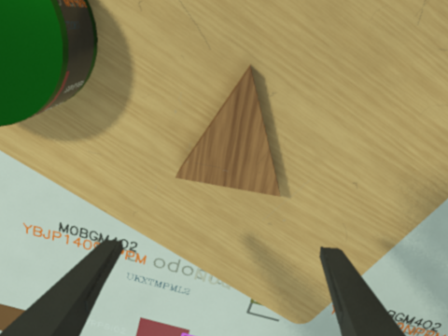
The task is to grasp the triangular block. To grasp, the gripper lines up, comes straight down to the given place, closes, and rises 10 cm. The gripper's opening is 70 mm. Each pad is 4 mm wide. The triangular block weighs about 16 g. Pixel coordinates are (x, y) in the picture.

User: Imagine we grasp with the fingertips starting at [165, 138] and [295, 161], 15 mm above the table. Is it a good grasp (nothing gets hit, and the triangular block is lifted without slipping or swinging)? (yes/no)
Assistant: no
